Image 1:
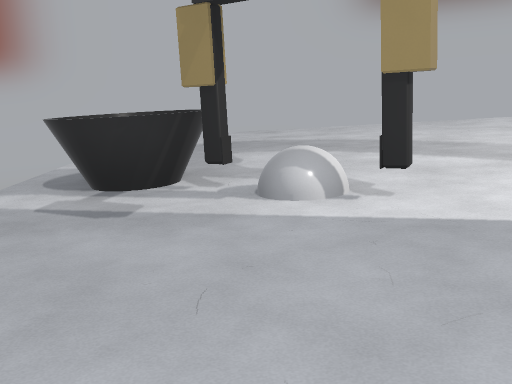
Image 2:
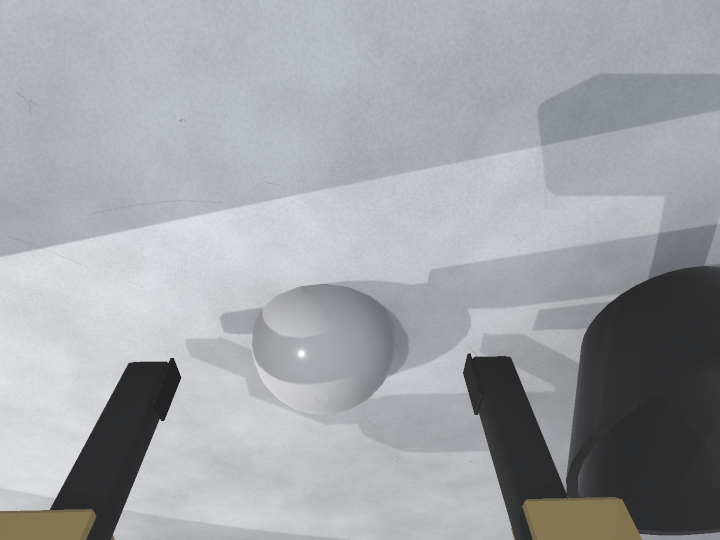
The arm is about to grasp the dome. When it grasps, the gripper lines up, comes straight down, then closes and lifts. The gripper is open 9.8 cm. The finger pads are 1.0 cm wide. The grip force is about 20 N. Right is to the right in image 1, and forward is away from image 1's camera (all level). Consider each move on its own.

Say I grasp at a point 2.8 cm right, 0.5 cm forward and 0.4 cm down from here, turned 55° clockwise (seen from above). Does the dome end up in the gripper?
No

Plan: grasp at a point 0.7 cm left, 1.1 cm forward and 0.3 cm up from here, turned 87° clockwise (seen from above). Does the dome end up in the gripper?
No.
